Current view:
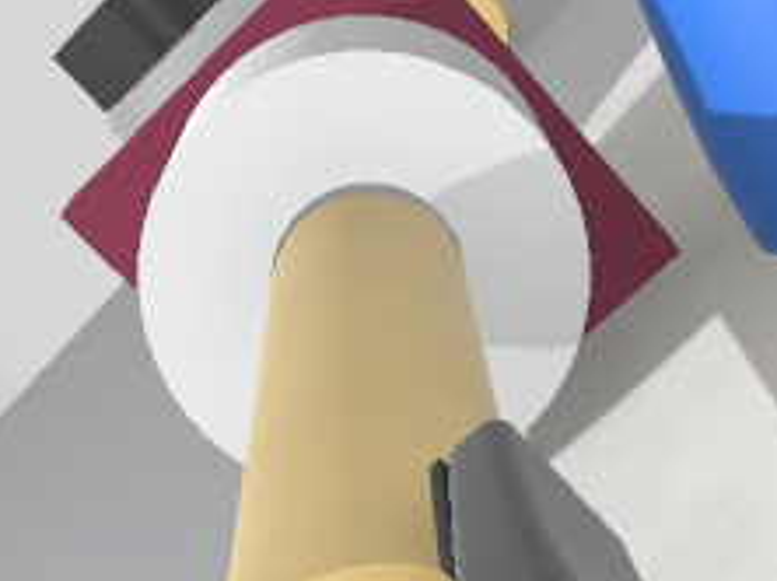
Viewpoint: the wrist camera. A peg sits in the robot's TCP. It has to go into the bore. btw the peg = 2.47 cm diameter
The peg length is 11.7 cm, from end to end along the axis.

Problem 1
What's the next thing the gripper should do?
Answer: It's lined up and straight, so guide it straight in.
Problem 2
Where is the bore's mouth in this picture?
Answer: (368, 281)
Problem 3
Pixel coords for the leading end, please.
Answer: (368, 288)
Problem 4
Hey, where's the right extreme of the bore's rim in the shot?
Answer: (465, 281)
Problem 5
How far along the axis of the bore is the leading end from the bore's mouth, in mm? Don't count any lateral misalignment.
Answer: Unclear from nearly end-on: roughly 0 to 10 mm. A side view would settle it.
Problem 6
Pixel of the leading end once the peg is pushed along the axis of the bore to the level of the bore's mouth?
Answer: (368, 282)
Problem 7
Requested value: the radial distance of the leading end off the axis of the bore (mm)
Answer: 0
